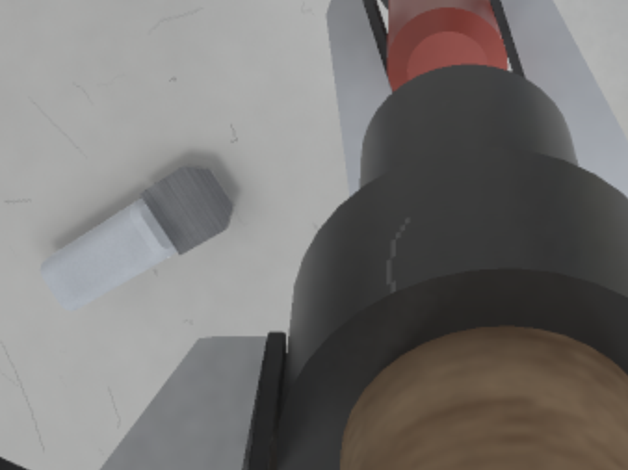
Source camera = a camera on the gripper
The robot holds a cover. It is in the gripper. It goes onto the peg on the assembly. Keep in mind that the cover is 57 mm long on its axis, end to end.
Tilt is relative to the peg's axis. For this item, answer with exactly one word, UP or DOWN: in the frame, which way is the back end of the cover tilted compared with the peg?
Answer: DOWN

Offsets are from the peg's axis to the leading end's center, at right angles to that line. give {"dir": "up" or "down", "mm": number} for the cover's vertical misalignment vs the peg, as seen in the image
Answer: {"dir": "down", "mm": 1.7}

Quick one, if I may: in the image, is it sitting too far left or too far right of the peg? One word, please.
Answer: right

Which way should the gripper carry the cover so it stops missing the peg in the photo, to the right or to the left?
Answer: It should carry it to the left.
